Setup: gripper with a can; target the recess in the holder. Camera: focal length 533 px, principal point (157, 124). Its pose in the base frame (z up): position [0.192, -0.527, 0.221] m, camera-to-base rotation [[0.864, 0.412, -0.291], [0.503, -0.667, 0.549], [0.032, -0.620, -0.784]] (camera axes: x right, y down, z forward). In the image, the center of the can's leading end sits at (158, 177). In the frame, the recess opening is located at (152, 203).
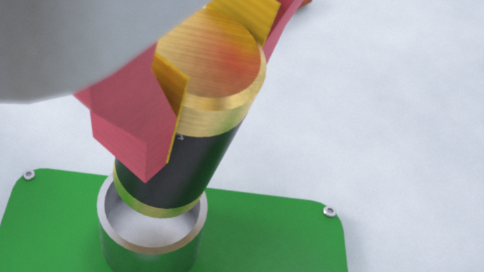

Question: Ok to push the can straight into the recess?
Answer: Not yet. Swing the can's rear end 8 degrees left and 6 degrees away from the camera, pivoting on its leading end. Shift the can 0.15 cm left. Then slide it straight in.
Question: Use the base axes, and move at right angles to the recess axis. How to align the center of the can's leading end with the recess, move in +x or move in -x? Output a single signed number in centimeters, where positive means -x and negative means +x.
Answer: 0.19
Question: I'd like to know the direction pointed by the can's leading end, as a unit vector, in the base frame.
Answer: [-0.16, 0.03, -0.99]
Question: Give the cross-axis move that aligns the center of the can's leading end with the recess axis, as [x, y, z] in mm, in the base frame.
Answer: [-1.9, 0.4, 0.0]
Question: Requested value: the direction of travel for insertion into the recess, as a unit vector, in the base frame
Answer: [0.00, 0.00, -1.00]
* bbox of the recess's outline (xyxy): [104, 163, 200, 247]
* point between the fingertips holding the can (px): (181, 106)
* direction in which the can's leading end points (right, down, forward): [-0.16, 0.53, 0.84]
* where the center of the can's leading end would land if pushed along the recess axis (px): (156, 206)
